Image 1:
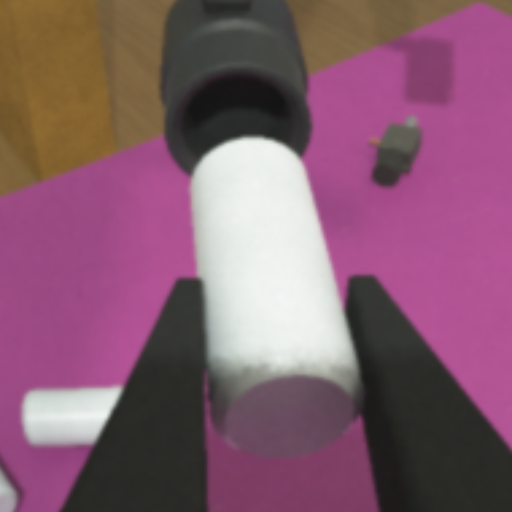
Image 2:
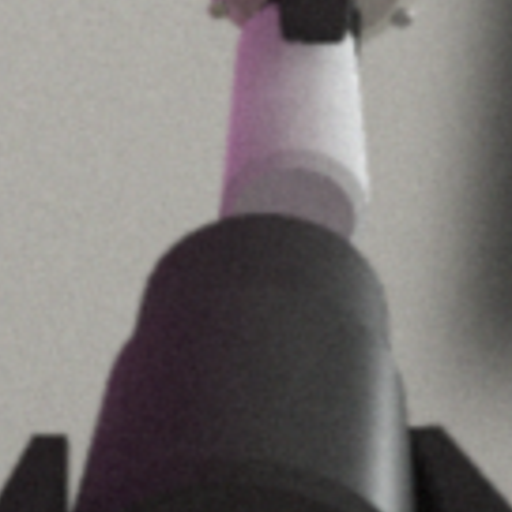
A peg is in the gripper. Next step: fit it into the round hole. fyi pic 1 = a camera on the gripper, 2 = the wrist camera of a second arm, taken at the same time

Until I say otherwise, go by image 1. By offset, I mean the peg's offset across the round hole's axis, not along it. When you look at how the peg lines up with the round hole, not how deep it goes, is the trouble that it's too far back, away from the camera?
No
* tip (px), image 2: (293, 221)
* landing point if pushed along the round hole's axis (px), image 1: (241, 118)

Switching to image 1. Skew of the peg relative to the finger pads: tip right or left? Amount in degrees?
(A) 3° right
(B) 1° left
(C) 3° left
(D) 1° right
C
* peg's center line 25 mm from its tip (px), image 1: (262, 264)

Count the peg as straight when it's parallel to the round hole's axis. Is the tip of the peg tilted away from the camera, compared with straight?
No
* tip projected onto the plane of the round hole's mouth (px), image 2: (288, 315)
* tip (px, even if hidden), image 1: (247, 181)
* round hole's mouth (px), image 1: (238, 130)
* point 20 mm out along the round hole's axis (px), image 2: (270, 241)

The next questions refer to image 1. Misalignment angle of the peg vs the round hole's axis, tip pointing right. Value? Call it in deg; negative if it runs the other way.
-2

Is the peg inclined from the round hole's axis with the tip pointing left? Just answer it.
yes
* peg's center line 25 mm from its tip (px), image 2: (294, 140)
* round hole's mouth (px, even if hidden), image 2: (263, 318)
